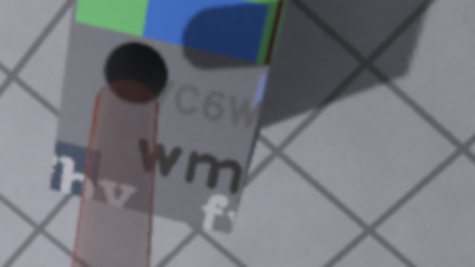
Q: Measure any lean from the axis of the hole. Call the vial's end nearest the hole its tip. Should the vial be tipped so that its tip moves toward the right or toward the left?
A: Its tip should move toward the right.
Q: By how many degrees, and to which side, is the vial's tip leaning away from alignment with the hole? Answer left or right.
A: 10 degrees, left
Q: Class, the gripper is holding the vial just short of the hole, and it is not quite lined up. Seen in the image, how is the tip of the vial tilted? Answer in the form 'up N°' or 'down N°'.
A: up 15°
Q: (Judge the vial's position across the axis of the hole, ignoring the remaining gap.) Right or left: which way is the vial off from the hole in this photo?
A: It's off to the right.
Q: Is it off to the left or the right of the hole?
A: right
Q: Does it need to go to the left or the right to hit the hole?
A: left
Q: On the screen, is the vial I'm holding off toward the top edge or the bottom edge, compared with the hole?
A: top
